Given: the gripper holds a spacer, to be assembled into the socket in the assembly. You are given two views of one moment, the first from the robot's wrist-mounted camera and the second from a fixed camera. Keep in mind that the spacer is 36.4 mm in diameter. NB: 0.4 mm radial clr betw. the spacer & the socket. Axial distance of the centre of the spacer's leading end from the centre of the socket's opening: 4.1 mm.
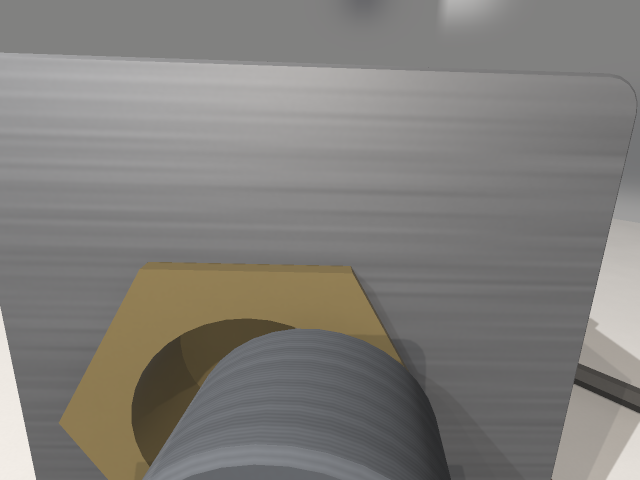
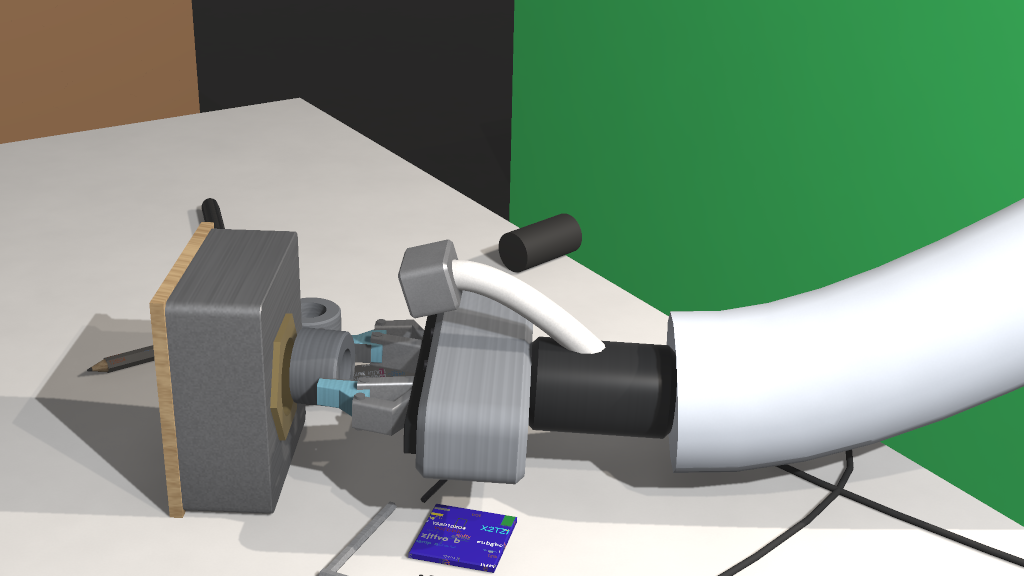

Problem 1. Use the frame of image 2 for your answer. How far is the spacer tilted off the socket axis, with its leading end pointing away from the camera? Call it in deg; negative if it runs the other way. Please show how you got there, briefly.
If it were straight, the spacer would be seen about 80° from end-on
It's seen about 74° from end-on
Its rear end leans 80 - 74 = 6° closer to the camera, so its leading end points farther from the camera
Answer: 6
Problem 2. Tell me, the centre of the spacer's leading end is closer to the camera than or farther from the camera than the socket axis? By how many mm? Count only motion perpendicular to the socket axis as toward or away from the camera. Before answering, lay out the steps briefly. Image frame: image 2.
Image 2: leading end at (301, 365), socket at (288, 376)
Image 1: leading end at (313, 439), socket at (250, 424)
Let g be the gap along the axis, d the offset away from image 2's camera, and s the offset downward in image 2
s ≈ -5.7 mm
In image 2 it looks 5.5 mm out along the axis: 0.98 g + 0.18 d = 5.5
In image 1 it looks 9.5 mm across the axis (right is positive): 0.95 d - 0.3 s = 9.5
Solving: g = 4.1 mm, d = 8.2 mm
Answer: 8.2 mm farther
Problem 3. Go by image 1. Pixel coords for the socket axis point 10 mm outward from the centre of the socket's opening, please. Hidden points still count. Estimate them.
(239, 478)
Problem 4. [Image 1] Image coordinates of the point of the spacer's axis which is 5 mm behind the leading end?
(308, 466)
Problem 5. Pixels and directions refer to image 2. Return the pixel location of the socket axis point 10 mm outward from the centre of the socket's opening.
(310, 377)
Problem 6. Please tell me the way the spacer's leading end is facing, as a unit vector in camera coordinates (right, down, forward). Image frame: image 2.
[-0.99, -0.09, 0.14]
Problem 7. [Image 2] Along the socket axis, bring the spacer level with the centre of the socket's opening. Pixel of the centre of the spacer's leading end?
(292, 364)
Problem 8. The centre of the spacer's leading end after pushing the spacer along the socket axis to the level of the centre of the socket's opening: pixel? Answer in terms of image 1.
(313, 419)
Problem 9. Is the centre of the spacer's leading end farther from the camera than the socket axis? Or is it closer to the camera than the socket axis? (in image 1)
Closer
